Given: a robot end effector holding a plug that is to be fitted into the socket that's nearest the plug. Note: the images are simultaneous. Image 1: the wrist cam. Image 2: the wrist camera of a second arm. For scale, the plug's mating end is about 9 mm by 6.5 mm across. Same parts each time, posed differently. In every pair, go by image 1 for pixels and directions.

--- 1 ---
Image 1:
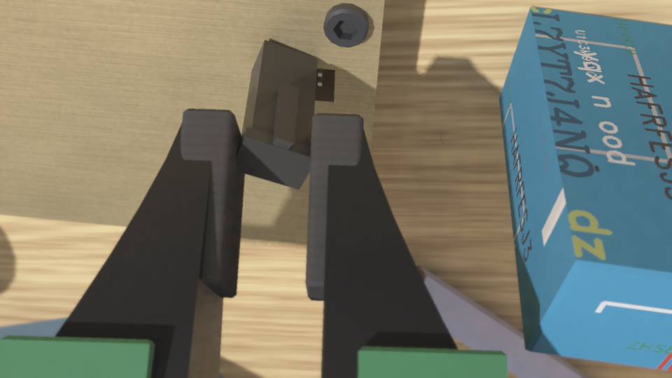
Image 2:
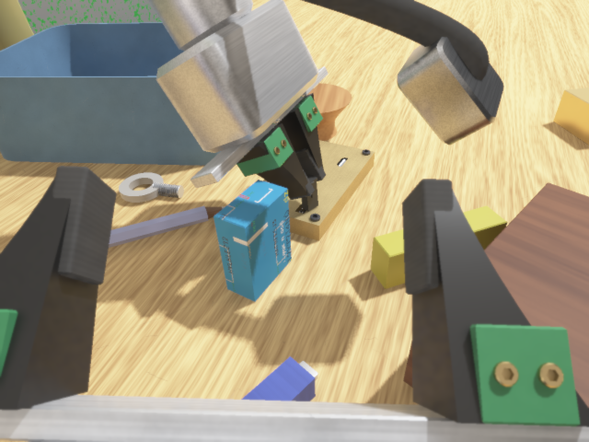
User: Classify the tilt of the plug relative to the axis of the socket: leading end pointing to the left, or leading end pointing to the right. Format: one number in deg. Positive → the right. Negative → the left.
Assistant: -4.8
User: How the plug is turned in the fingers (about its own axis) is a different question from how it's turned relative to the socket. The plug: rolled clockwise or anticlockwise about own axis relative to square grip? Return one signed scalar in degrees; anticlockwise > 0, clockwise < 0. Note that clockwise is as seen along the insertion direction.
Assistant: -21.5
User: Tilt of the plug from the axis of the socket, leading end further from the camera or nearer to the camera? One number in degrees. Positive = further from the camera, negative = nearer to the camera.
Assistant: -0.7
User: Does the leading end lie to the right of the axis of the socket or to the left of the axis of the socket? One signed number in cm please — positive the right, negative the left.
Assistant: -0.4
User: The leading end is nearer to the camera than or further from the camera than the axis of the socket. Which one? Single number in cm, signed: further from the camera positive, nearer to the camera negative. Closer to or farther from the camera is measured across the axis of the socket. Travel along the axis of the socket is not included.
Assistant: -0.4
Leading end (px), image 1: [284, 63]
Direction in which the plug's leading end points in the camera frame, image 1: [0.02, -0.74, 0.67]

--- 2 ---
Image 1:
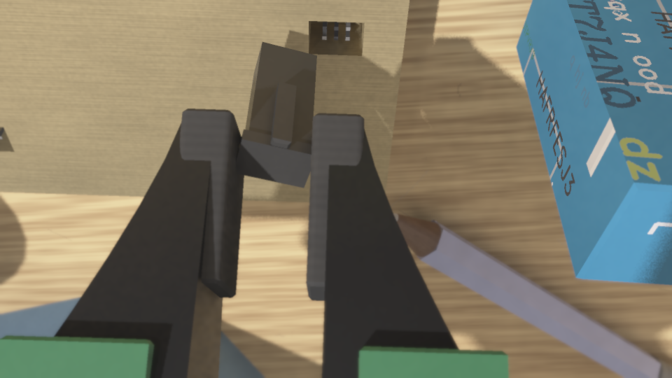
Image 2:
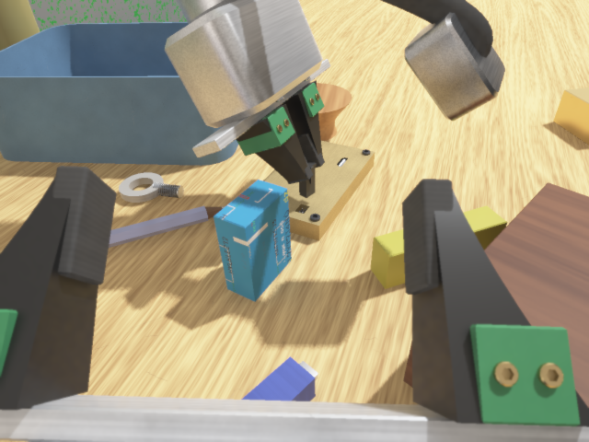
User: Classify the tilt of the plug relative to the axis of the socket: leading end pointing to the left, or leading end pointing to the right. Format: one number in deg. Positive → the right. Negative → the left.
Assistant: 0.0
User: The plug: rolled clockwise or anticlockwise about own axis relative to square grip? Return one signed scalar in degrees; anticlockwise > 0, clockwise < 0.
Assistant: -14.9
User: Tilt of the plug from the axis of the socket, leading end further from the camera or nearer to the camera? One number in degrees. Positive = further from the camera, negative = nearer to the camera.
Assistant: 0.0
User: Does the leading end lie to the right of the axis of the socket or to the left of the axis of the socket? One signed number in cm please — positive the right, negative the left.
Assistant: -0.8
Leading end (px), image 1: [285, 63]
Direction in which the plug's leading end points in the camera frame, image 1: [0.02, -0.74, 0.67]

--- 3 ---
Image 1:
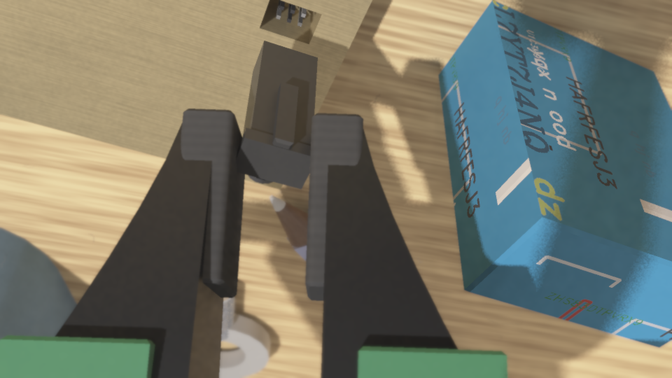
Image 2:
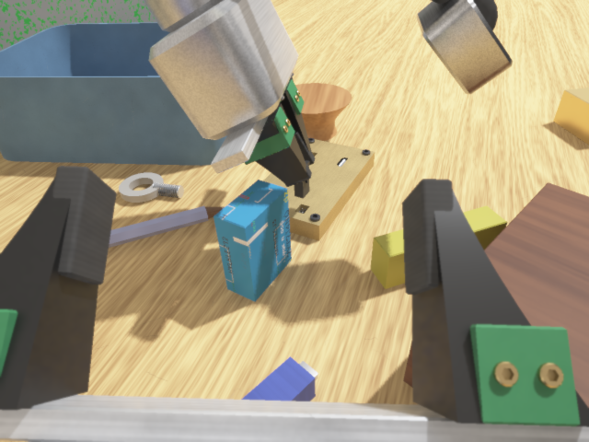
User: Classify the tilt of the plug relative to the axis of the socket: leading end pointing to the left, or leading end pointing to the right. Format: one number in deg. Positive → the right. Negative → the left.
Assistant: -0.4
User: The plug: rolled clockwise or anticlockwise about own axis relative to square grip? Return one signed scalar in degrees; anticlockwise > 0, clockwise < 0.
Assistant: -19.2
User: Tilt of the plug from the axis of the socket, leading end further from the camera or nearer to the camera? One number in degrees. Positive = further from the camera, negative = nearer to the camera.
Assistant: -0.1
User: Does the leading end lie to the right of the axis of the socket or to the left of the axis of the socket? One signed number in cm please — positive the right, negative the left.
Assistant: 0.0
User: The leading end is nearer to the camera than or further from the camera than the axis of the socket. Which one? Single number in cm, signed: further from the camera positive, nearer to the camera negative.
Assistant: 0.0
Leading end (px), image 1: [285, 63]
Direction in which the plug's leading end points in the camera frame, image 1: [0.02, -0.74, 0.67]

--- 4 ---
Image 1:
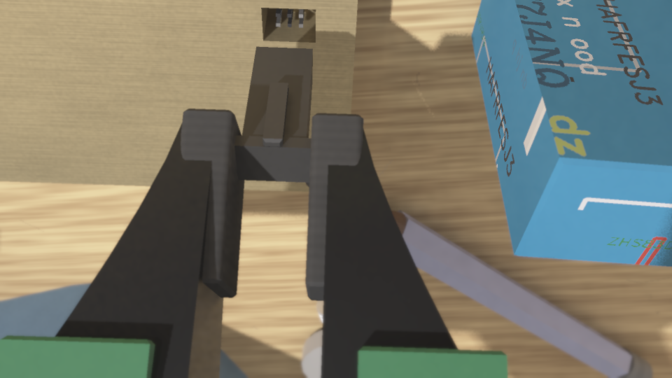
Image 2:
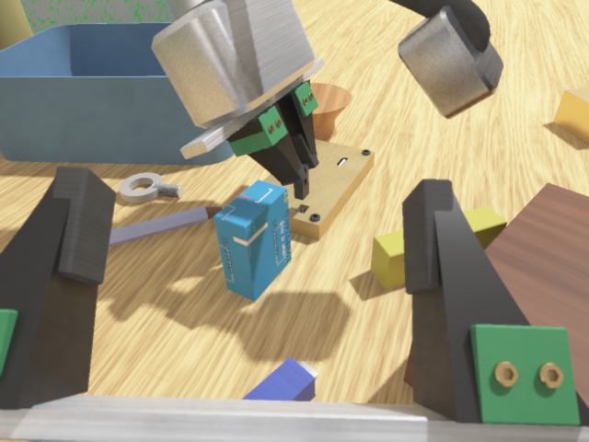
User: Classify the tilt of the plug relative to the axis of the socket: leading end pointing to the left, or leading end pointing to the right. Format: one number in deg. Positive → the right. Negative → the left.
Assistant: 0.1
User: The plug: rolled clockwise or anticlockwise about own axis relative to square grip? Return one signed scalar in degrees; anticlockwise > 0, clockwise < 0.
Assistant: 0.0
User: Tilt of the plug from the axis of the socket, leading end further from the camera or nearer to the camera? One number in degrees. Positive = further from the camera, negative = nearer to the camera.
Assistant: -0.7
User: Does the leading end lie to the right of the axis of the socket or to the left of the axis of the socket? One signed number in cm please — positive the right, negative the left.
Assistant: 0.0
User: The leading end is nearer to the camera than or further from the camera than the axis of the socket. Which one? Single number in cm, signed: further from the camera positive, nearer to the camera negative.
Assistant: 0.0
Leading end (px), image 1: [285, 62]
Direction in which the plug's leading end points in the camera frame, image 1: [0.02, -0.75, 0.67]
